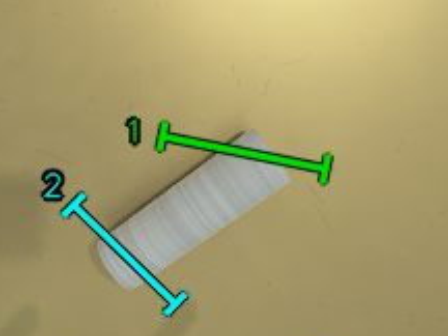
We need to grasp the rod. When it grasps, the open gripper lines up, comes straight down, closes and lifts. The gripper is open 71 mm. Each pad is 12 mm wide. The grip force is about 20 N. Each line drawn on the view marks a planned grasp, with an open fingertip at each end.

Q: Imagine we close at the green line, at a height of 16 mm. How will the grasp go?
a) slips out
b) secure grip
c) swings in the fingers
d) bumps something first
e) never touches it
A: a
